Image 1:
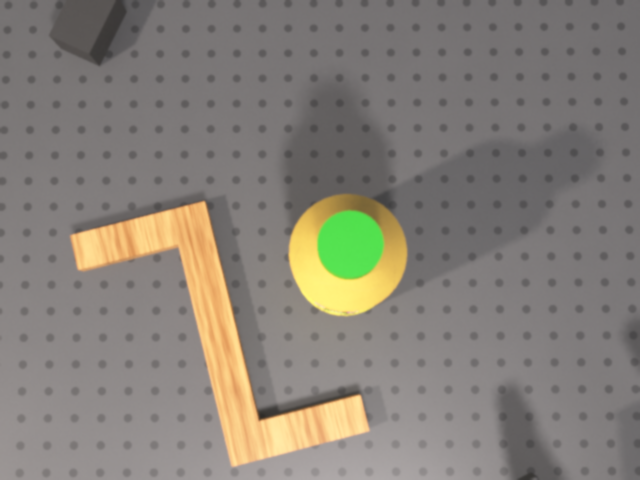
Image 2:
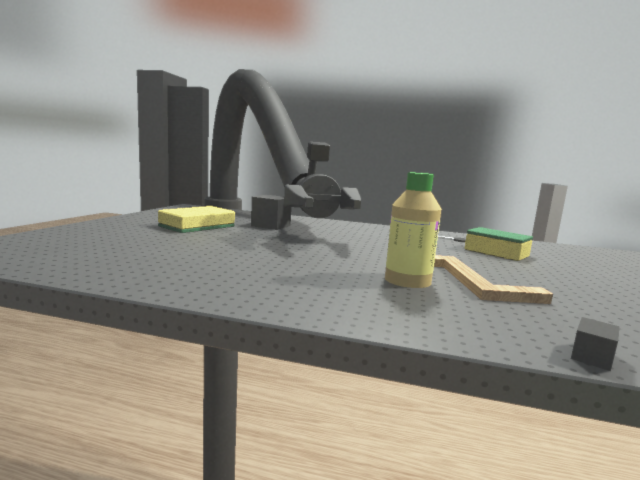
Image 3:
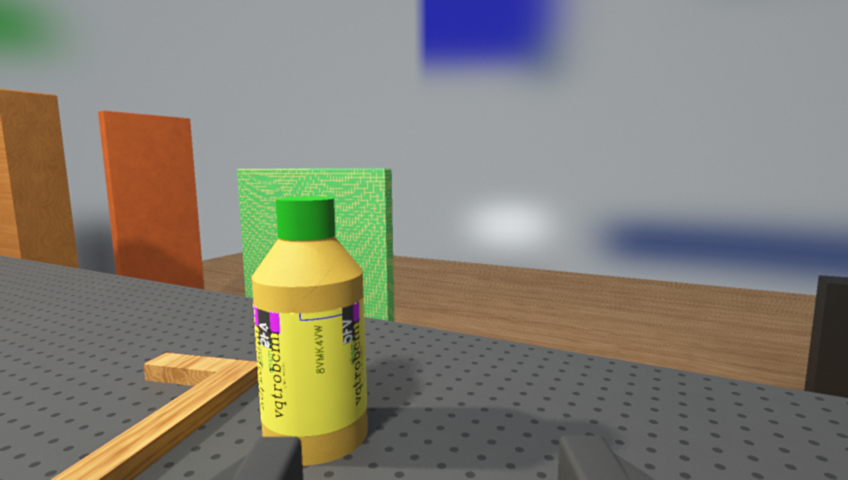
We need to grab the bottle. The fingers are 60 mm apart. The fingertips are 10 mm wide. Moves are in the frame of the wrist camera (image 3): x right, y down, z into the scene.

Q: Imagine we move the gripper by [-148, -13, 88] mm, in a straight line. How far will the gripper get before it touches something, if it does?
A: All the way

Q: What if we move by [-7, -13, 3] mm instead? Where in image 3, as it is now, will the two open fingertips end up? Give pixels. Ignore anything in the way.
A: [279, 402] and [527, 401]

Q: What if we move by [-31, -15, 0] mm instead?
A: [170, 396] and [424, 395]
